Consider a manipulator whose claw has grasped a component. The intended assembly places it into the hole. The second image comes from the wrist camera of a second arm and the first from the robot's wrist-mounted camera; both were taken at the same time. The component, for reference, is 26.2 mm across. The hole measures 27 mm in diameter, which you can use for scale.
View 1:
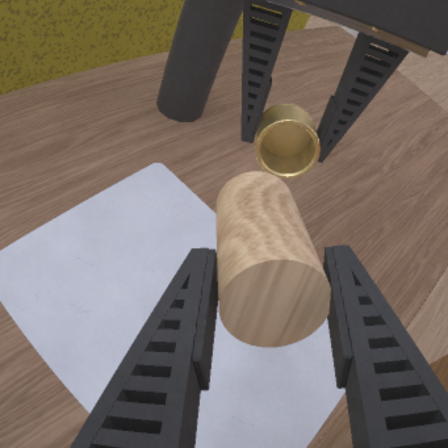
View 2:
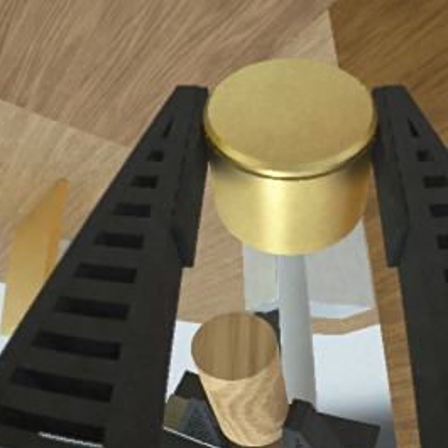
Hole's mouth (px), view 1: (287, 150)
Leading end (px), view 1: (254, 207)
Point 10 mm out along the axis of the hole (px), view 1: (288, 159)
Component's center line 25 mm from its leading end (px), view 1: (263, 246)
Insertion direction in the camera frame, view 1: [0.00, -0.52, 0.85]
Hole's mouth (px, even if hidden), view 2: (290, 194)
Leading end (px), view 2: (233, 344)
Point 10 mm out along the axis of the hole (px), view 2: (290, 223)
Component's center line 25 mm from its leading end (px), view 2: (244, 383)
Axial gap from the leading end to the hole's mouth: 66 mm
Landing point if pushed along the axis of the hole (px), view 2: (208, 214)
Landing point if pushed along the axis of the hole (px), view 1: (257, 130)
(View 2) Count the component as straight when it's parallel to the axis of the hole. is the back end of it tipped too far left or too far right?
right
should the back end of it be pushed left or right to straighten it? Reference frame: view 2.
left
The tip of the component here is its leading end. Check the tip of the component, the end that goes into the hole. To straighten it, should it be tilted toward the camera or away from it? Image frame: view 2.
Toward the camera
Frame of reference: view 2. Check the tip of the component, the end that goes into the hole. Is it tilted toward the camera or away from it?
Away from it
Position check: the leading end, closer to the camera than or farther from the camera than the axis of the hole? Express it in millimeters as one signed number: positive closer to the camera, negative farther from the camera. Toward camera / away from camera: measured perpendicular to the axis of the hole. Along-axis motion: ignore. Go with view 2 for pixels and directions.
4
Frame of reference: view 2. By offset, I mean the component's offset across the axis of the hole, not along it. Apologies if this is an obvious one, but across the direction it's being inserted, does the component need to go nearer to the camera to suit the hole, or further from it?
further
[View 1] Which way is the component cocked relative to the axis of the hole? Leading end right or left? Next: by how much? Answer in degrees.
7 degrees left
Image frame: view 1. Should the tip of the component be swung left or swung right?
It should be swung right.
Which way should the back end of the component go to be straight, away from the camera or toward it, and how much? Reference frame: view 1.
Away from the camera, 7 degrees.
